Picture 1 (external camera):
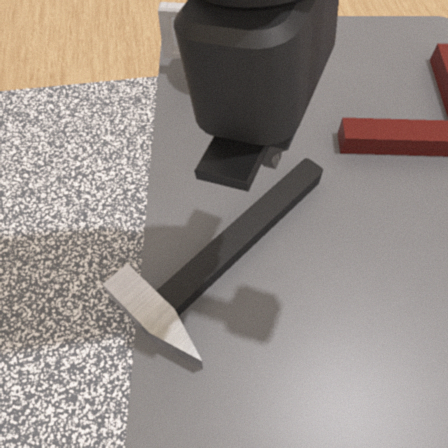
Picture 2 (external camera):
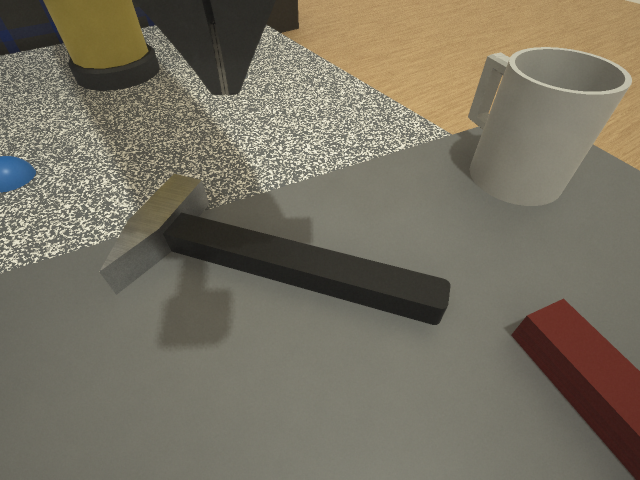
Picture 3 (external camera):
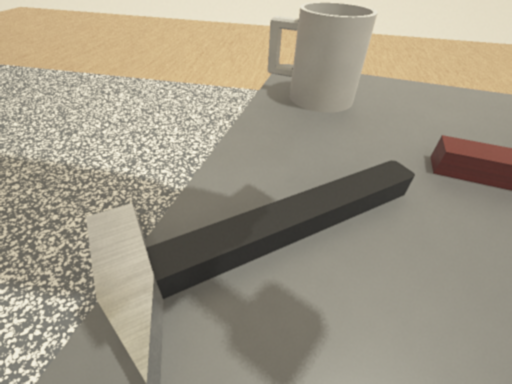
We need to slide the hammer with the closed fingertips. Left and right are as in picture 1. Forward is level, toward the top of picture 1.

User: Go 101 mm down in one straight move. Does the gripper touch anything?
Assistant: No
